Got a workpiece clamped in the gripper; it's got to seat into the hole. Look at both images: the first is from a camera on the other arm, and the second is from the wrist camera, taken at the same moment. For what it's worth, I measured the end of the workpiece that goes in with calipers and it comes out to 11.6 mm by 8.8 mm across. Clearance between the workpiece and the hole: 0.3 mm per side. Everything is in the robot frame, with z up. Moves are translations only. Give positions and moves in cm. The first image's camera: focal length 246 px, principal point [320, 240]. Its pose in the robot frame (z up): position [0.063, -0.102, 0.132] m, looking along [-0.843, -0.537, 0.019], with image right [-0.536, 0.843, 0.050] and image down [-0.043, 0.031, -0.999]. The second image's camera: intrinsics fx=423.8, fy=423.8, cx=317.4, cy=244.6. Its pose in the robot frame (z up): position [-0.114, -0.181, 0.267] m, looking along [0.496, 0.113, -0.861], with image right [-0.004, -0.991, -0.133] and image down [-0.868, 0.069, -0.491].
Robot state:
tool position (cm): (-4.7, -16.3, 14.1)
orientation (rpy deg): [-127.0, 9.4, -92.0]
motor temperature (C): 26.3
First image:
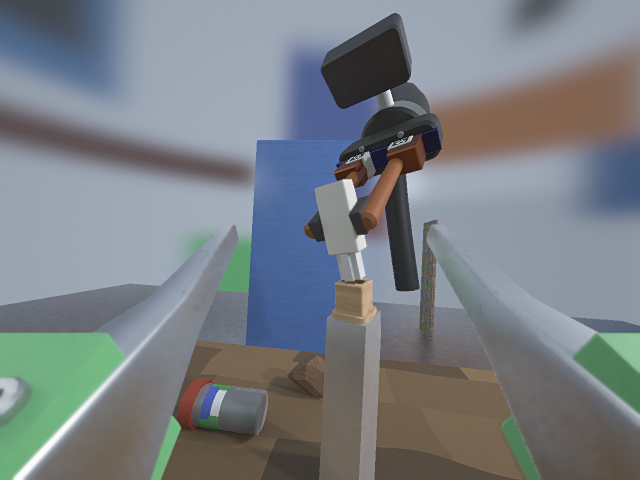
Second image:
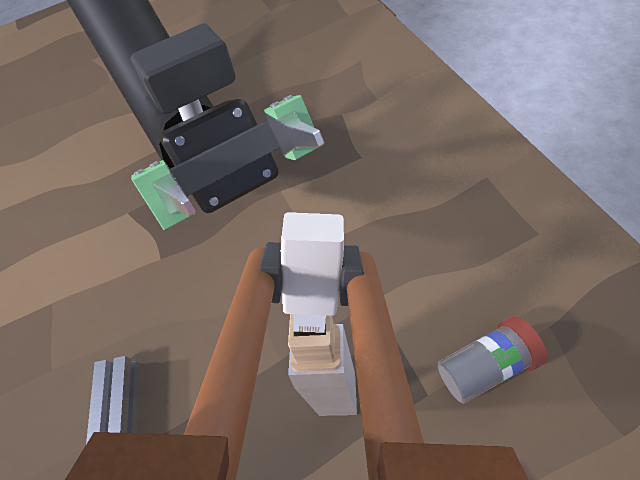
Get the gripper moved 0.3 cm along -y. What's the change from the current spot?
(0.0, -0.3, 0.0)
